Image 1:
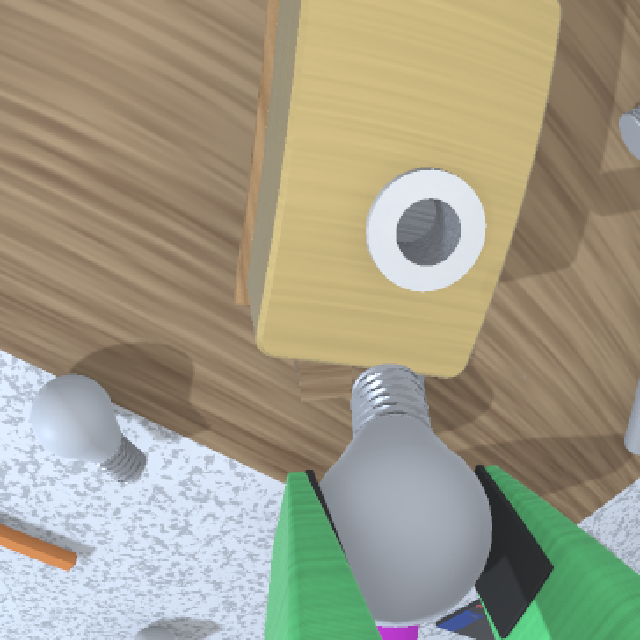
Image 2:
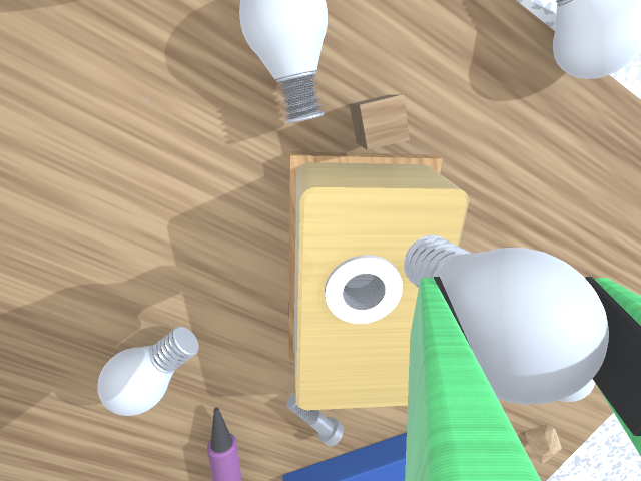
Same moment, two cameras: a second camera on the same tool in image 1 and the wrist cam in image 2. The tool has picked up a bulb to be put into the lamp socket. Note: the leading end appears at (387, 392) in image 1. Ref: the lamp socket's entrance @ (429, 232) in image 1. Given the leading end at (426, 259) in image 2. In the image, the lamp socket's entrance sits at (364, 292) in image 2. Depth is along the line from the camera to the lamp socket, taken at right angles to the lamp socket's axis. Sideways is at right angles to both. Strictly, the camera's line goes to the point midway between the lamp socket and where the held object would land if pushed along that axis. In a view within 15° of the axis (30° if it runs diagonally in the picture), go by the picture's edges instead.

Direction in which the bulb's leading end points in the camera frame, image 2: [-0.26, -0.32, 0.91]
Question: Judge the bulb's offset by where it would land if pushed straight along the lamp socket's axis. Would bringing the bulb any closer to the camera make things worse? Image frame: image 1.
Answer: No
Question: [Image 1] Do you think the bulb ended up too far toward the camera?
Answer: No
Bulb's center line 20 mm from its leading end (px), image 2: (476, 295)
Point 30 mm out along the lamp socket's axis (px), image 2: (386, 355)
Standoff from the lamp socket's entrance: 22.6 mm
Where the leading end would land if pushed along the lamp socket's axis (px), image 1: (359, 330)
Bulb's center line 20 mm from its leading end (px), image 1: (395, 475)
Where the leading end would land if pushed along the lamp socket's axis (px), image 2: (401, 225)
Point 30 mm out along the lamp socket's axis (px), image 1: (496, 298)
